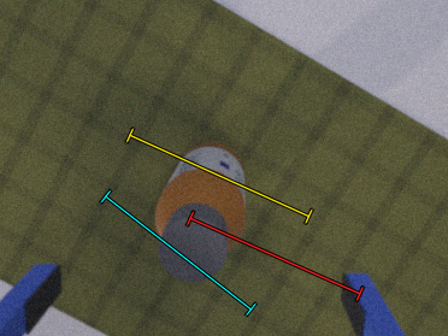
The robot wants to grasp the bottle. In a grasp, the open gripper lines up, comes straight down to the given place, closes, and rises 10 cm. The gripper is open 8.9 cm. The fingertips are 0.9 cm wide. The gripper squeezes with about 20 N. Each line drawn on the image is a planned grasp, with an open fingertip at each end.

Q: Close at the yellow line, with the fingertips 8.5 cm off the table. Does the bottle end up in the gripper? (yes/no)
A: no
